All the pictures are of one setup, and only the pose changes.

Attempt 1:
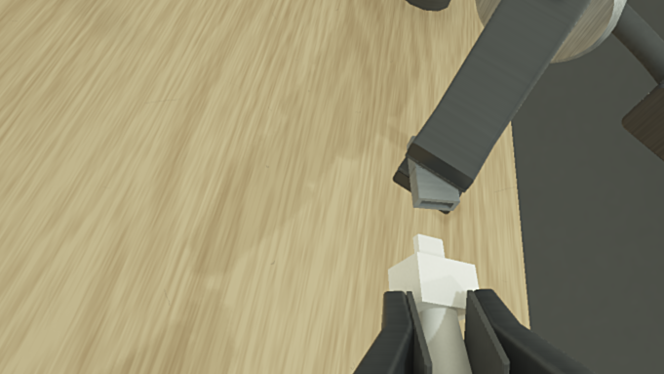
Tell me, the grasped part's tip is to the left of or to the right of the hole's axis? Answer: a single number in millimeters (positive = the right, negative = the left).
-4.1

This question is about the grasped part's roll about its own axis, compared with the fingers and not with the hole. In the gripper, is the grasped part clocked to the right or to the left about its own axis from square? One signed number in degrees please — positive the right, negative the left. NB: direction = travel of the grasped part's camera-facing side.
30

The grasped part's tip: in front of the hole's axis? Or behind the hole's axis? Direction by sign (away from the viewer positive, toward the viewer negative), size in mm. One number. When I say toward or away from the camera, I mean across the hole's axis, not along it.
11.5

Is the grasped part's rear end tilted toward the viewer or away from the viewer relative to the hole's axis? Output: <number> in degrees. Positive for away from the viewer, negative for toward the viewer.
0
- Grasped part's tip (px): (427, 238)
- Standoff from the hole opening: 5.6 mm

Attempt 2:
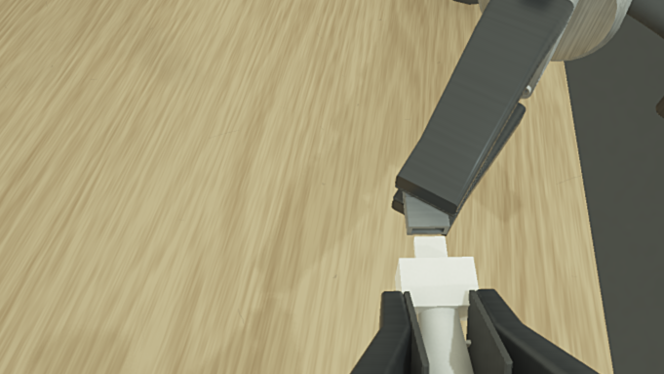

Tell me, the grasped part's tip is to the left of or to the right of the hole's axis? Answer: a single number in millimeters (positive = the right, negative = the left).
0.0

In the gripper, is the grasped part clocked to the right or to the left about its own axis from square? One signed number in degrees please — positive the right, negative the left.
0

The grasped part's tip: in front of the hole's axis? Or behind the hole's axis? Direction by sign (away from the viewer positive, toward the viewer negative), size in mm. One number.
0.0

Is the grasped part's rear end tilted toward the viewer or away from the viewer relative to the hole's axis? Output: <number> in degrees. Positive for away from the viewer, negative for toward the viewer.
0
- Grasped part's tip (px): (428, 238)
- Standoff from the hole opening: 2.7 mm

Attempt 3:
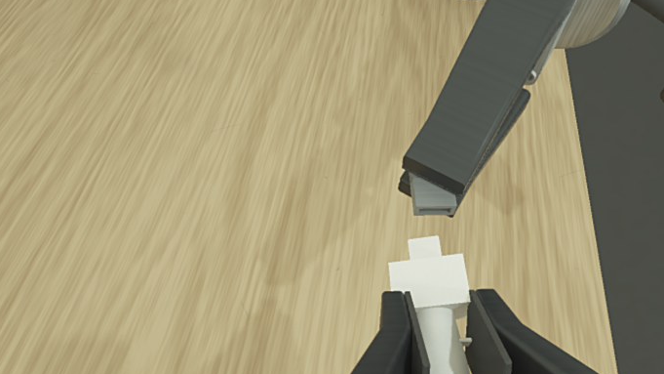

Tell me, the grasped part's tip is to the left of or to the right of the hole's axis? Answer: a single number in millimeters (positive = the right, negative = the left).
-4.8

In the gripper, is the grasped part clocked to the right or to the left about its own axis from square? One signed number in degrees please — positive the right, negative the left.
-13

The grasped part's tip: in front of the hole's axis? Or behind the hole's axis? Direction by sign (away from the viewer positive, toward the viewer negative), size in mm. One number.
2.9

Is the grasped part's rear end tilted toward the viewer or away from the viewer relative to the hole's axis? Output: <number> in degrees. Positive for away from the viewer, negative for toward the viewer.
-1
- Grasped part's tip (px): (423, 239)
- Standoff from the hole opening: 8.3 mm

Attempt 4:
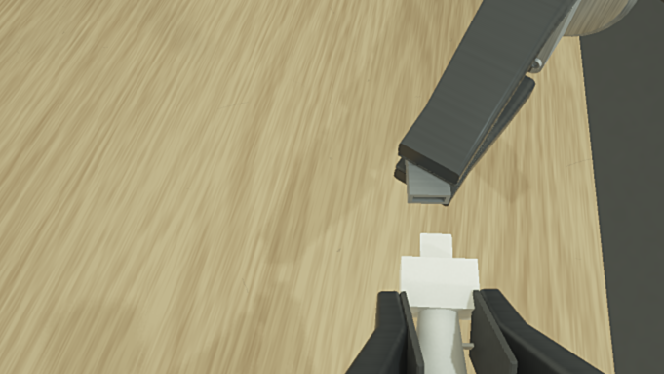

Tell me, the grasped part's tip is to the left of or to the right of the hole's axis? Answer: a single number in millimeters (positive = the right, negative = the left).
1.2

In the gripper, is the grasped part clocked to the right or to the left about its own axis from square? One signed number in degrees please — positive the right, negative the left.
-3

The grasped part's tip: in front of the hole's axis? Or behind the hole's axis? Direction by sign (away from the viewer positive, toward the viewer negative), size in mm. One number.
3.5

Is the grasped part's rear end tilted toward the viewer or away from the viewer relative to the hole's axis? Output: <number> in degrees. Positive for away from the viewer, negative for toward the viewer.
2
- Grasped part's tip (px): (435, 235)
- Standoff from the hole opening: 11.0 mm

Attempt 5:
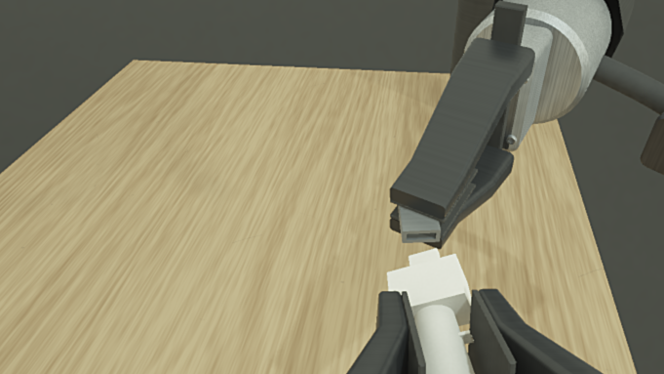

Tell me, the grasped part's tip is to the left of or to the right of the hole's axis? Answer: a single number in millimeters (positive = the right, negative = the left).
-0.1

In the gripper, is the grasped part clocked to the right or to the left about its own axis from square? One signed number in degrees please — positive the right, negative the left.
-22

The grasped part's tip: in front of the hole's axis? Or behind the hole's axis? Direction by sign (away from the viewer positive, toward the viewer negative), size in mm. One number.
-2.6

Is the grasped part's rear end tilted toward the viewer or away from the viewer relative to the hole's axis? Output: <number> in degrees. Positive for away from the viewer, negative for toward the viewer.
-2
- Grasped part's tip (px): (423, 254)
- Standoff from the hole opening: 10.2 mm

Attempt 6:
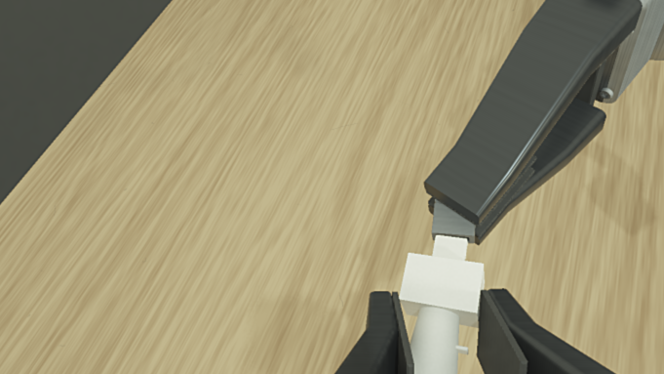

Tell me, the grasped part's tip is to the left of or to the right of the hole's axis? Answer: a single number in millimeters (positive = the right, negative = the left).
-0.3

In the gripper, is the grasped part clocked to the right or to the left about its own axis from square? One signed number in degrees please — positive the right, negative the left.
-15

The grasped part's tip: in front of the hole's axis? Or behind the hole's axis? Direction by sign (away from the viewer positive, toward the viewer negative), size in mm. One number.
-3.2

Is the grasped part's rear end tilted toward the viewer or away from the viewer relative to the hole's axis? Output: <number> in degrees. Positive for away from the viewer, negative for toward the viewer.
0
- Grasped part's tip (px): (451, 238)
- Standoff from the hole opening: 1.6 mm

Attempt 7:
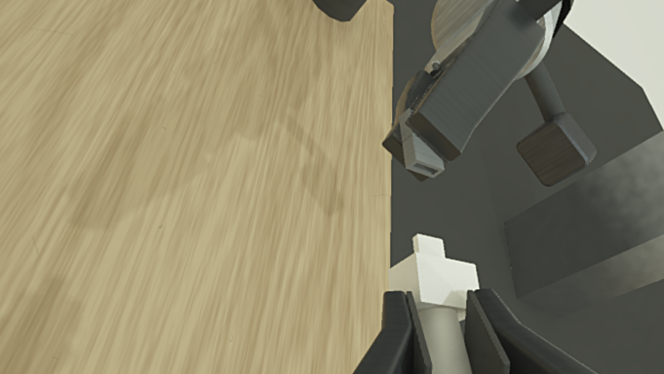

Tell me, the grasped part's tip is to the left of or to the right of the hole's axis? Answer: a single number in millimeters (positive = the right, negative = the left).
-2.7

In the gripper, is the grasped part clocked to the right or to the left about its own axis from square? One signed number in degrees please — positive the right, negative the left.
28

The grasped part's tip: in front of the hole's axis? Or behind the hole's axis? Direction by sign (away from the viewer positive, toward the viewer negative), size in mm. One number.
-3.9
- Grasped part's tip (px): (427, 238)
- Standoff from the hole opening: 28.6 mm
